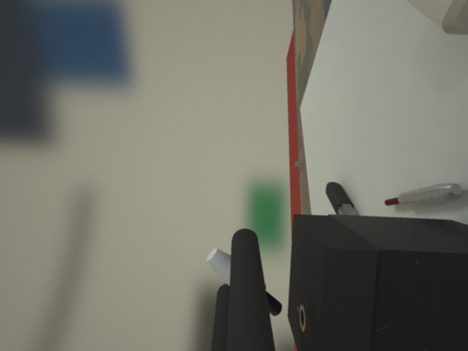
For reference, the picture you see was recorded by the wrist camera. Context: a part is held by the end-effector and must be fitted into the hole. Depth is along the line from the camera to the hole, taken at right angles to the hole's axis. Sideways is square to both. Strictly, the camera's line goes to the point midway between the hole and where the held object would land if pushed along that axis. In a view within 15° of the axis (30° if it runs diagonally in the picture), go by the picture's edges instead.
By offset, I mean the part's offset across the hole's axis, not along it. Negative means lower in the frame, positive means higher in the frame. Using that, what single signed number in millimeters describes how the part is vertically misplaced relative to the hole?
+2 mm
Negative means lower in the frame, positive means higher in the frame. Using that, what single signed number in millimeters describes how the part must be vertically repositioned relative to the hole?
-2 mm
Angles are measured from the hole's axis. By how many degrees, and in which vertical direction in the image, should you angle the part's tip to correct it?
30° up
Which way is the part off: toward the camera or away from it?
Away from the camera, 6 mm.
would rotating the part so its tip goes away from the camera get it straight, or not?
no
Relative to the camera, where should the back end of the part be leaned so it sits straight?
Away from the camera
